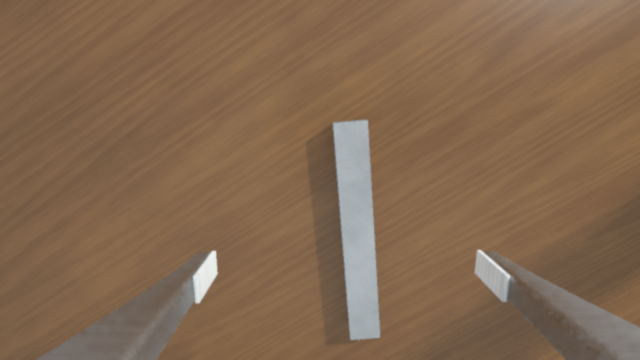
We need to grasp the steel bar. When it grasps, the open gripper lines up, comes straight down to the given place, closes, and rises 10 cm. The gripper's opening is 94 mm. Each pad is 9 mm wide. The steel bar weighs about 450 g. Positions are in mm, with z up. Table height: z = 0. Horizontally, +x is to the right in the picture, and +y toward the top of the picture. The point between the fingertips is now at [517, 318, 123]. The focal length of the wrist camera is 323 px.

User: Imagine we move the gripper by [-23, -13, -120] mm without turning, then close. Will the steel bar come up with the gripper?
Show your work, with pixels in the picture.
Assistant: Open fingertips: [236, 203] and [364, 203]
Their height above the table: 3 mm
Way in: a finger hits the steel bar at [368, 202].
Answer: No.

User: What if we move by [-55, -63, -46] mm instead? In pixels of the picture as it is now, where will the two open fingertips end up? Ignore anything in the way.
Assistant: [149, 330] and [323, 329]

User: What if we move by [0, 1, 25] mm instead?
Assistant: [189, 299] and [517, 298]
